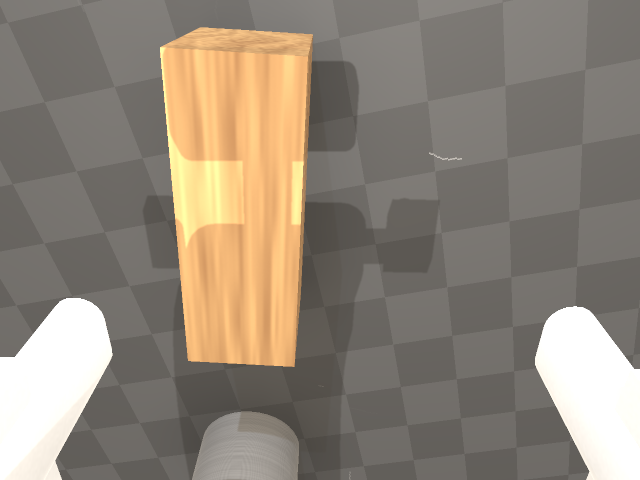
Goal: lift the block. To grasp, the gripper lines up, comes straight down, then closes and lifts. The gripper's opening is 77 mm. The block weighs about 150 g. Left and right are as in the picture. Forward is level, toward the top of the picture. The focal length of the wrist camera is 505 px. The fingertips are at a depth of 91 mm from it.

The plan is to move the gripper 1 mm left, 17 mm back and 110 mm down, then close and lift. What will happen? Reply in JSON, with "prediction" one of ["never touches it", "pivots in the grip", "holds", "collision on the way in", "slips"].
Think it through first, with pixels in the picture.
Open fingertips: (223, 185) and (422, 188)
Their height above the table: 20 mm
Way in: a finger hits the block at (191, 202).
Answer: {"prediction": "collision on the way in"}

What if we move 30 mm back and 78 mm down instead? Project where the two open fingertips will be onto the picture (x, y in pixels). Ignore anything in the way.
(213, 254) and (437, 258)

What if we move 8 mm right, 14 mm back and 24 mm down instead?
(193, 315) and (521, 321)

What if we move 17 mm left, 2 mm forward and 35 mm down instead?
(91, 233) and (412, 238)

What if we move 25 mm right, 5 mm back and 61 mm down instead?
(279, 212) and (545, 216)
